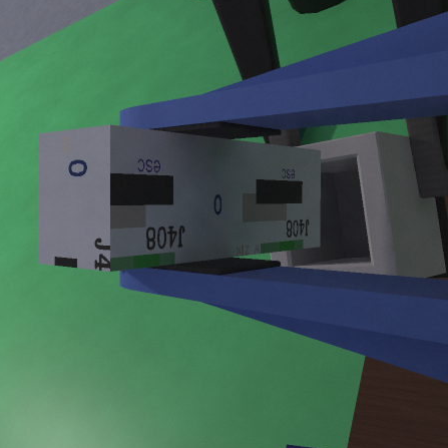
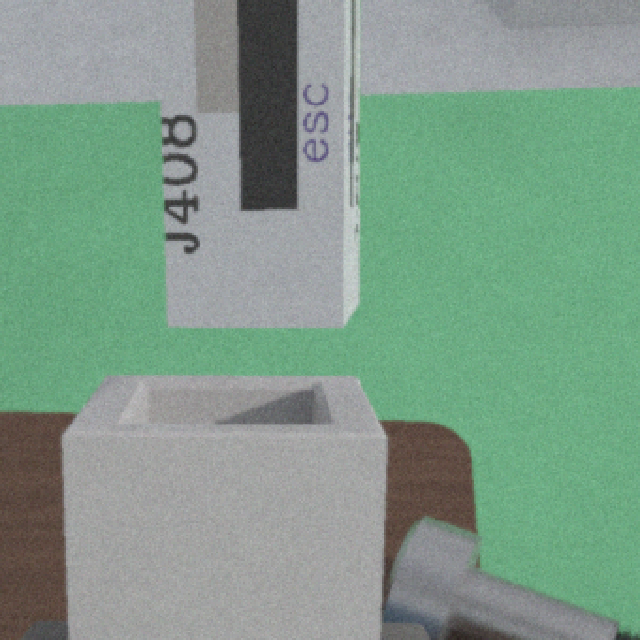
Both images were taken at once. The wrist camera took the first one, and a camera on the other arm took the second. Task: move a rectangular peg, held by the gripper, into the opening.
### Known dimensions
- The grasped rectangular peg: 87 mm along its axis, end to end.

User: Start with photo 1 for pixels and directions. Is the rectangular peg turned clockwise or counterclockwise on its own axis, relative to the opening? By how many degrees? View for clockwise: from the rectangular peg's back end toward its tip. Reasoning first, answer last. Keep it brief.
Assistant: Across its tip, its midline runs from (286, 244) to (286, 152)
Matched to the opening, that would run from (292, 244) to (280, 153)
So it's rolled about 7° clockwise
Answer: clockwise, 7°
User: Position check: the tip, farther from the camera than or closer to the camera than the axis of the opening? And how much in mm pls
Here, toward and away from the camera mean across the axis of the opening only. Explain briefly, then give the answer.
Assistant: Photo 1: tip at (286, 198), opening at (321, 213)
Photo 2: tip at (270, 314), opening at (228, 400)
Let g be the gap along the axis, d the offset away from photo 1's camera, and s the offset downward in photo 1
s ≈ -4.3 mm
In photo 1 it looks 8.1 mm out along the axis: 0.37 g + 0.93 d + 0.03 s = 8.1
In photo 2 it looks 9.0 mm out along the axis: 0.99 g - 0.02 d + 0.16 s = 9.0
Solving: g = 9.9 mm, d = 4.9 mm
Answer: farther, 4.9 mm
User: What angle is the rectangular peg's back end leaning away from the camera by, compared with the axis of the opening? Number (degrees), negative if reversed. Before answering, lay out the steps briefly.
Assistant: Tip at (286, 198)
50 mm back along its center line: (183, 198)
If it were straight, that would be at (180, 199)
The difference has a component of 3.7 px closer to the camera
At about 4.06 px/mm, that's 3.7 / 4.06 = 0.9 mm
Its back end leans asin(0.9 / 50) = 1° that way, so its tip points farther from the camera
Answer: -1
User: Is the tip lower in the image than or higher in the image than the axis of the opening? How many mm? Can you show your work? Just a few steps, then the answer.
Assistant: Tip at (286, 198), opening at (321, 213)
Gap along the axis ≈ 9.9 mm
Pushed straight in, it lands at (302, 198)
Its miss has a component of 15.6 px up in the image
Scale that way ≈ 3.6 px/mm
Offset = 15.6 / 3.6 = 4.3 mm
Answer: higher, 4.3 mm
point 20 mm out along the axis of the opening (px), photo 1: (287, 215)
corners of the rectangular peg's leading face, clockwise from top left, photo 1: (255, 154), (320, 150), (320, 246), (254, 243)
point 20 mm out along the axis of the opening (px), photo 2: (229, 213)
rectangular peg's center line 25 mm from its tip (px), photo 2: (267, 61)
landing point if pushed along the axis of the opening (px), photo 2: (269, 408)
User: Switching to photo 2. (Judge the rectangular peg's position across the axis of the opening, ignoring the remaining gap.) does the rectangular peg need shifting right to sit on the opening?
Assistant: no
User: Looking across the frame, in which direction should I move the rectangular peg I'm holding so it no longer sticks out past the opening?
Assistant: To the left.
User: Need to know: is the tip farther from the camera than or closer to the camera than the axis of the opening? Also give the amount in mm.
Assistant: closer, 4.8 mm
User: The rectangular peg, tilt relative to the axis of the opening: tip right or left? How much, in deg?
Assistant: right, 1°
